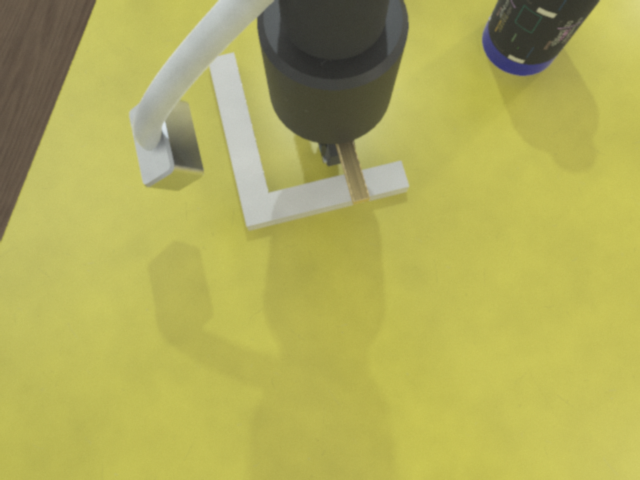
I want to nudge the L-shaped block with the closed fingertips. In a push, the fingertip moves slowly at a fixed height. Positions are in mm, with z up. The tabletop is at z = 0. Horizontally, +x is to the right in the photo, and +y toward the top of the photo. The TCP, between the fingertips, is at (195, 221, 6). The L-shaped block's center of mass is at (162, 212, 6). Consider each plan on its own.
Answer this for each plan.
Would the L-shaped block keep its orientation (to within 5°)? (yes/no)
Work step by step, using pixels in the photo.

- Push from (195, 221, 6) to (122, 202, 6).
Center of mass: (281, 161)
Path: (327, 149) to (226, 174)
The line of the push goes through the center of mass.
That leaves almost no lever to turn it.
Answer: yes

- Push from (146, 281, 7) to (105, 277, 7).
Center of mass: (281, 161)
Path: (262, 74) to (206, 80)
Looking along the push, its line passes 70 mm right of the center of mass.
Pushing on the right turns it counterclockwise.
Answer: no

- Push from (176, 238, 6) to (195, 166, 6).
Center of mass: (281, 161)
Path: (302, 128) to (327, 223)
Looking along the push, its line passes 21 mm left of the center of mass.
Pushing on the left turns it clockwise.
Answer: no
